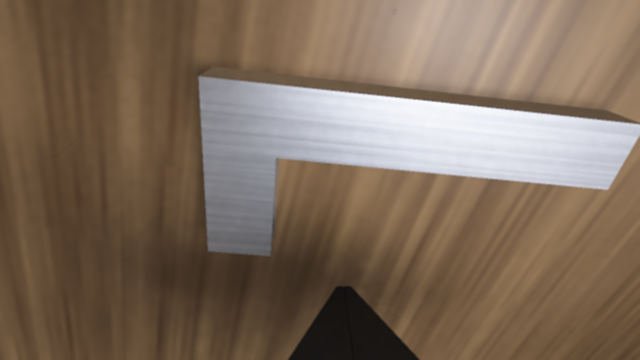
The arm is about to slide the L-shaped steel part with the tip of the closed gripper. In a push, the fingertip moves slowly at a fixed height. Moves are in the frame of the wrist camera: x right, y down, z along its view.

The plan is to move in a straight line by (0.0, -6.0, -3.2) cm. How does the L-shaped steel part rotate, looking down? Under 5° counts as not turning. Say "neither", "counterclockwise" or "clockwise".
clockwise

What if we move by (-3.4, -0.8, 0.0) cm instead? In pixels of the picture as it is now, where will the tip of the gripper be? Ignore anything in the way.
(245, 266)

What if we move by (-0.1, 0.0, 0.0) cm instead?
(341, 289)

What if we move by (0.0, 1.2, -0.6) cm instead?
(344, 332)

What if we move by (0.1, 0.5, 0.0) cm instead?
(346, 304)
